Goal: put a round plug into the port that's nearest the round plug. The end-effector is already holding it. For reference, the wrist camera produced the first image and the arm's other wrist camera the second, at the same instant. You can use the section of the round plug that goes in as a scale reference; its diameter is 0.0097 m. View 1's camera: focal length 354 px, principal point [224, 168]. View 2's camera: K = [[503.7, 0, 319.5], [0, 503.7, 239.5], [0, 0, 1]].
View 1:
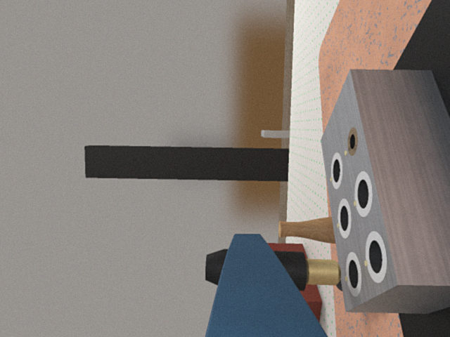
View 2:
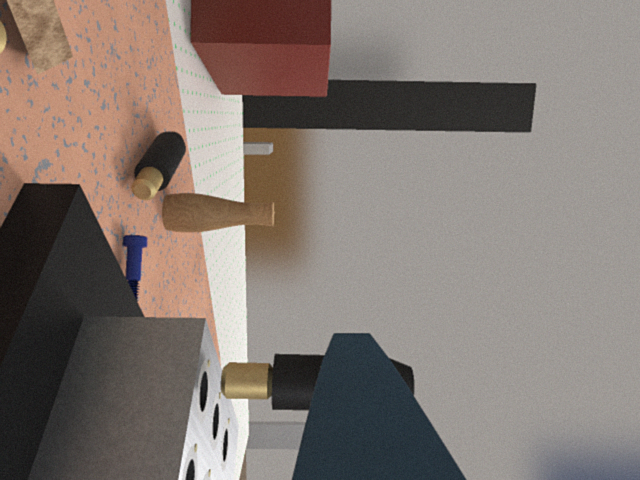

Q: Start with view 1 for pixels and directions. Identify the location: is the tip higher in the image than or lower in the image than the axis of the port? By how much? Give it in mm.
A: higher, 0.4 mm
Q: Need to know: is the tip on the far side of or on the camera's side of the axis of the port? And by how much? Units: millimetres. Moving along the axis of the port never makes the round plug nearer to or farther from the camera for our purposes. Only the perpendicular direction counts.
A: far side, 4.0 mm
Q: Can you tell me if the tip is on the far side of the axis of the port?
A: yes
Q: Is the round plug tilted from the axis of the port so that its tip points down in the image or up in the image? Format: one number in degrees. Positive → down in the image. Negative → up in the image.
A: +1
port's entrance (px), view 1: [353, 273]
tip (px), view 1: [338, 272]
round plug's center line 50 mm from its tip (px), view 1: [211, 267]
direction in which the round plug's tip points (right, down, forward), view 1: [1.00, 0.04, -0.01]
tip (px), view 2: [222, 380]
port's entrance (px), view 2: [203, 391]
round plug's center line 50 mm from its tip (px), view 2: [403, 384]
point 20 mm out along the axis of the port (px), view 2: [278, 392]
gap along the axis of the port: 4.4 mm
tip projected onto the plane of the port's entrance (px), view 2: [206, 379]
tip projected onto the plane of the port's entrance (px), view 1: [349, 272]
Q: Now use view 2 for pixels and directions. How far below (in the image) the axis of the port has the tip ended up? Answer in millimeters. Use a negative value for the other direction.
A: -3.0
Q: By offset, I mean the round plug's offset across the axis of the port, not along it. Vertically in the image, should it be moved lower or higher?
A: Lower
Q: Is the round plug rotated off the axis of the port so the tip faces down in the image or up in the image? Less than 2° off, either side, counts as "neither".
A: neither
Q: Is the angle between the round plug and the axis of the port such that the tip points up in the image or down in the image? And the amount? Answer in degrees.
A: up, 1°
